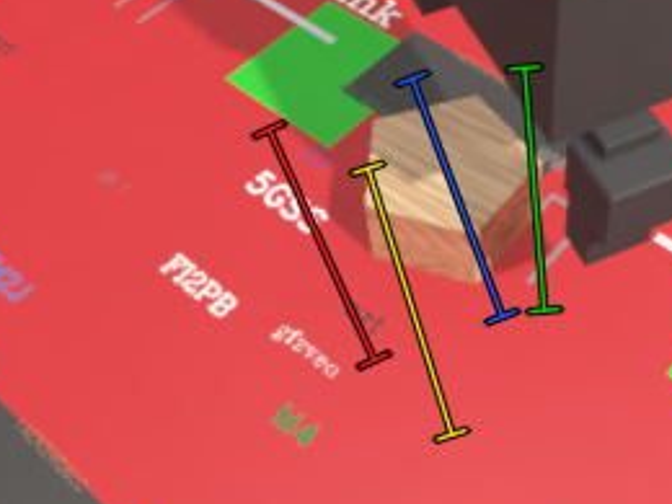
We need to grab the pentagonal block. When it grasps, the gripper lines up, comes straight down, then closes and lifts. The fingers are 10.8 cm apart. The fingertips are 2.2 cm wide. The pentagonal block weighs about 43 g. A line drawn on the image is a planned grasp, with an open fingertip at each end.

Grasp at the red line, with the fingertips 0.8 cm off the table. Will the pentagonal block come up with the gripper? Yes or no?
No
